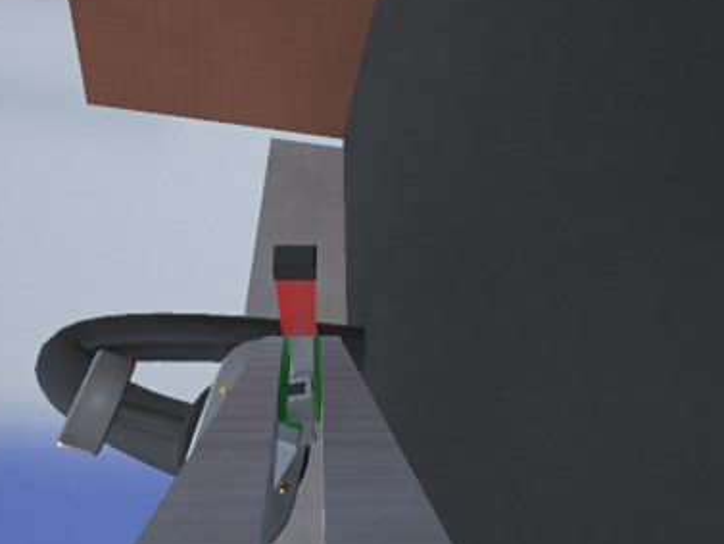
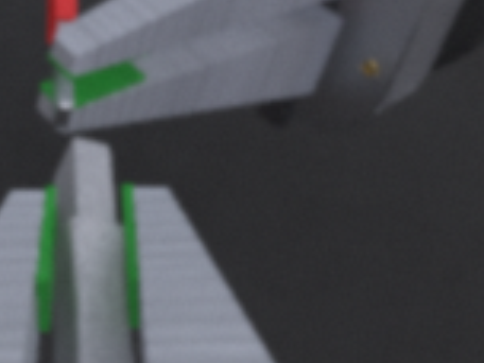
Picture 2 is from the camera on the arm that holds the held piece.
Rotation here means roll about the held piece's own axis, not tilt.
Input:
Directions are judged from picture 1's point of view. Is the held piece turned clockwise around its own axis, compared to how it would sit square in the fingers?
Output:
No
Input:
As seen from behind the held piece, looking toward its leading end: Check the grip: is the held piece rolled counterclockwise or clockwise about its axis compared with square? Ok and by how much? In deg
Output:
Clockwise, 23°
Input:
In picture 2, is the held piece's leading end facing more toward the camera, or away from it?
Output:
Away
